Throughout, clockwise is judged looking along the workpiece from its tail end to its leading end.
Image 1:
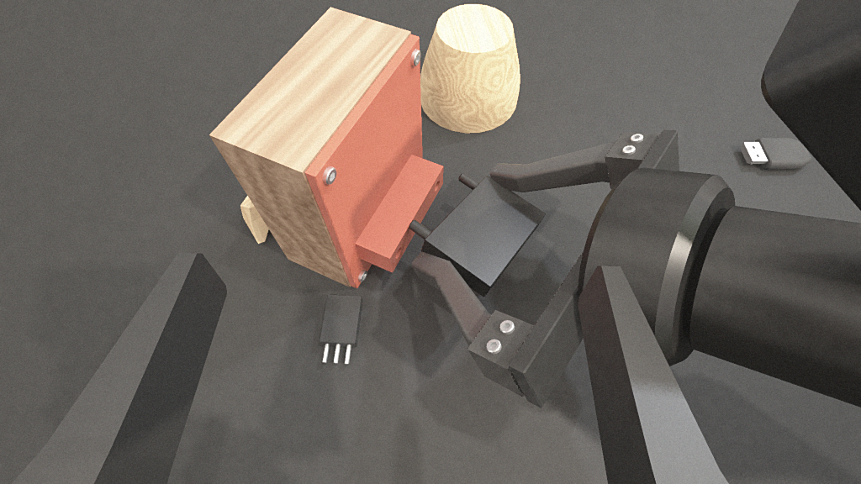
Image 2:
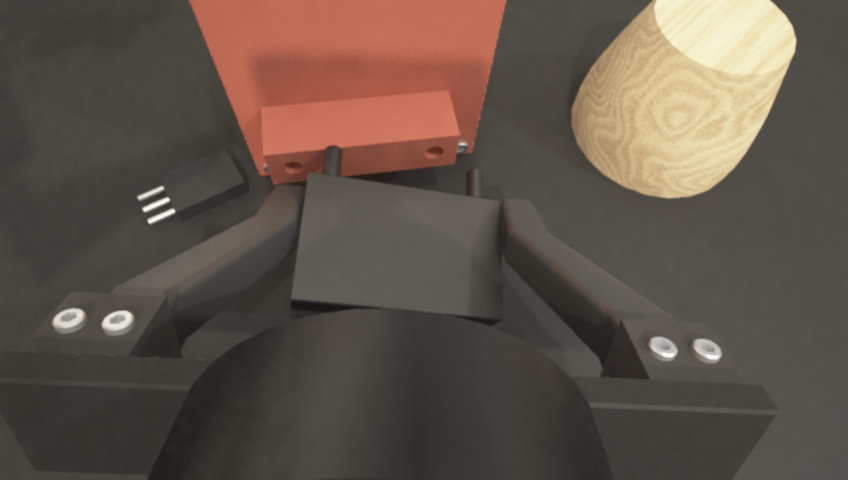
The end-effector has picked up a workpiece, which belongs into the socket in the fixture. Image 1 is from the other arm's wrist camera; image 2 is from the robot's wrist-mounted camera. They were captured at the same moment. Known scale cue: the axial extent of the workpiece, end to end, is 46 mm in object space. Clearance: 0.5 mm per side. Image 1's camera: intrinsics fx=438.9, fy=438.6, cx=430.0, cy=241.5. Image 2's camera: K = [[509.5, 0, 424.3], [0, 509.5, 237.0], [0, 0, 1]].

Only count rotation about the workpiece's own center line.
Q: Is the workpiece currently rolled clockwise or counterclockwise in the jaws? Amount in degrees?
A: Clockwise, 11°
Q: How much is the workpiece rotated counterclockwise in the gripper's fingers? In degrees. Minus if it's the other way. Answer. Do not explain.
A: -11
